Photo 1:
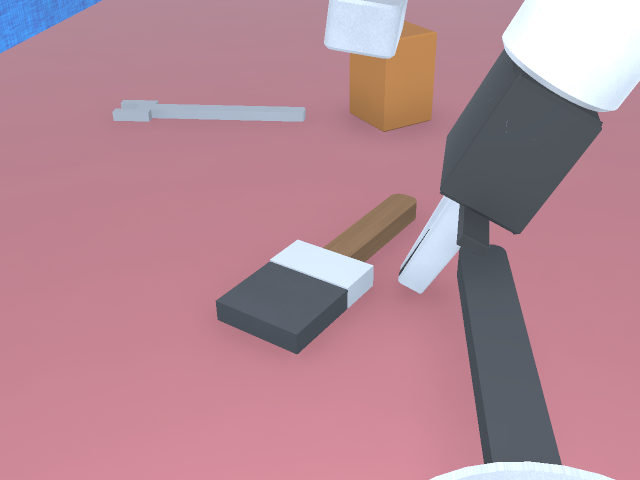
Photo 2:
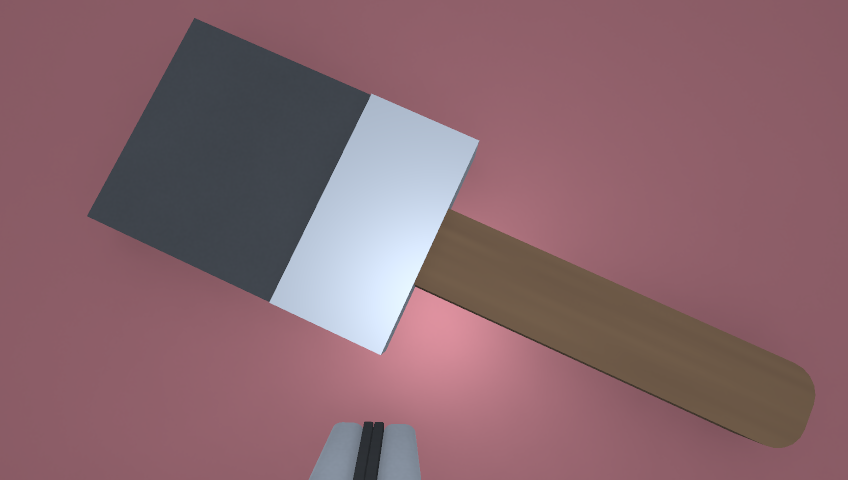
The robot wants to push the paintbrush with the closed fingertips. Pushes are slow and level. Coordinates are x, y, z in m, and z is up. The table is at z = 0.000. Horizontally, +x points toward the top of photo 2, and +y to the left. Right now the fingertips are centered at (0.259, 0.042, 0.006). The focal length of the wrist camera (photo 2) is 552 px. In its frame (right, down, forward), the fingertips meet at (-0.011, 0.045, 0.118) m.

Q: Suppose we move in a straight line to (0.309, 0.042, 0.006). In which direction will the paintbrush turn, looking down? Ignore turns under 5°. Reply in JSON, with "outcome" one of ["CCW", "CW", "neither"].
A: {"outcome": "CW"}

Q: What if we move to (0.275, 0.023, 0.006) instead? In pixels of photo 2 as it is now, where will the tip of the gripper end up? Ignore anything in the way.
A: (460, 370)

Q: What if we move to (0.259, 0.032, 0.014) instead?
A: (418, 458)
